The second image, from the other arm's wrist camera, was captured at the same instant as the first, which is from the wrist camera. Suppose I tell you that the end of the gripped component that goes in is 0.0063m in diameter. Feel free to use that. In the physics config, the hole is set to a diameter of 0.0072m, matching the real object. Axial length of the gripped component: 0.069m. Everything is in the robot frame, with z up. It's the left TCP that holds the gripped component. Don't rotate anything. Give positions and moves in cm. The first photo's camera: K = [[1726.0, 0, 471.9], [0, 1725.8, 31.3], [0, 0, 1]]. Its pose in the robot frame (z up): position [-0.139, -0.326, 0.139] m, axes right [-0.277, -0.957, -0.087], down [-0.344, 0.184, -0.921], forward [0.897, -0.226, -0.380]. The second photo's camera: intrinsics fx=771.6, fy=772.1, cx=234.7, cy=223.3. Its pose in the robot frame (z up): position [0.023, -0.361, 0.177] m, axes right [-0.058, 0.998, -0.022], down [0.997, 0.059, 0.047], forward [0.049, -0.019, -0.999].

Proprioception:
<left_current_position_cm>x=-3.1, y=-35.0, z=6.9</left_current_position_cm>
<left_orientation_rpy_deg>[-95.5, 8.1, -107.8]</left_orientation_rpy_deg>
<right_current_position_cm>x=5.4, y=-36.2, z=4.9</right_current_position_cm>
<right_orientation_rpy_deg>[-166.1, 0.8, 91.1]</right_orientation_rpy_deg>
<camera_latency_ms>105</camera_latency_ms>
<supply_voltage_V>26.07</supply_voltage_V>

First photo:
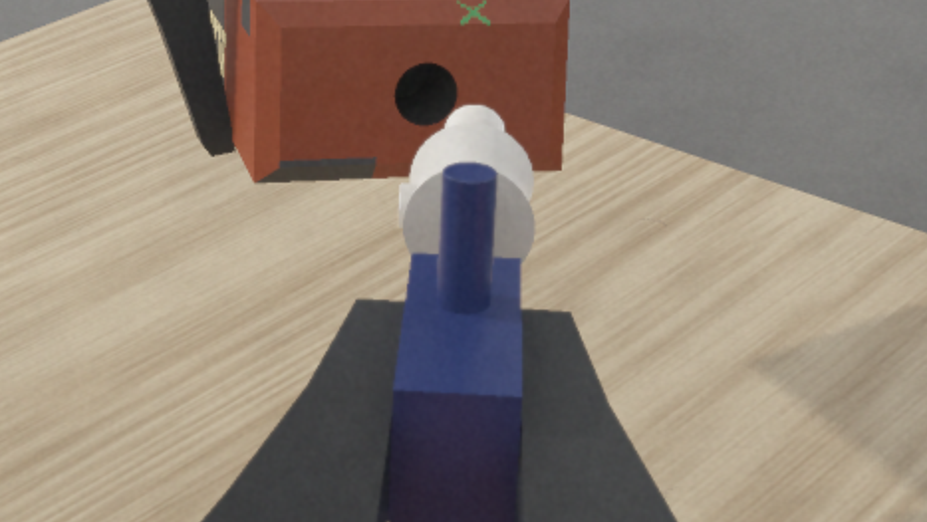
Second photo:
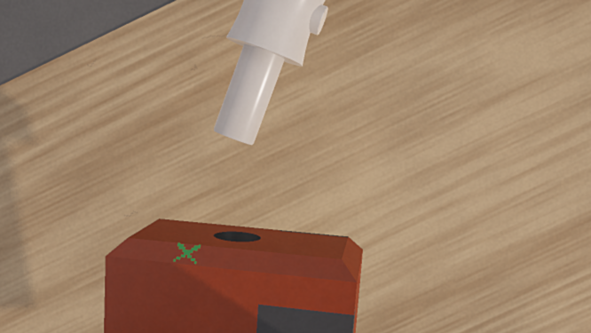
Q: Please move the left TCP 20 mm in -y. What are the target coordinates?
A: x=-3.1, y=-37.0, z=6.9
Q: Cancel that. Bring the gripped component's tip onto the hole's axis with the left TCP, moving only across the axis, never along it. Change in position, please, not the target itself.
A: x=0.0, y=0.1, z=0.1
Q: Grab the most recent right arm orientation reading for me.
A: [-166.1, 0.8, 91.1]
